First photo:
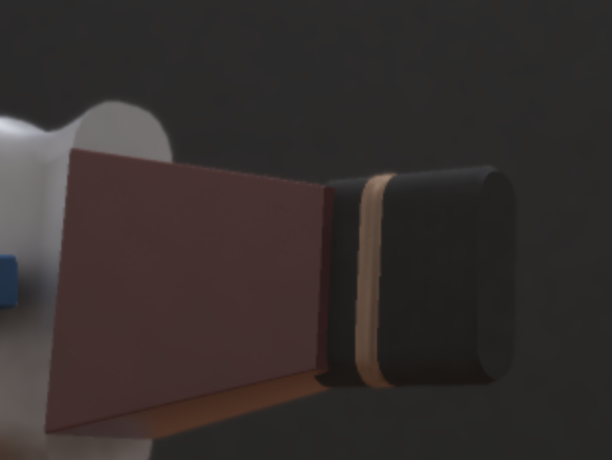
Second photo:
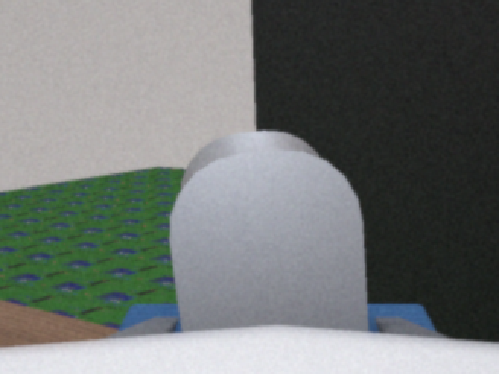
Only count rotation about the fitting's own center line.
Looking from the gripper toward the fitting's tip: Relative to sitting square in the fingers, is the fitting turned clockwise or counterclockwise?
counterclockwise
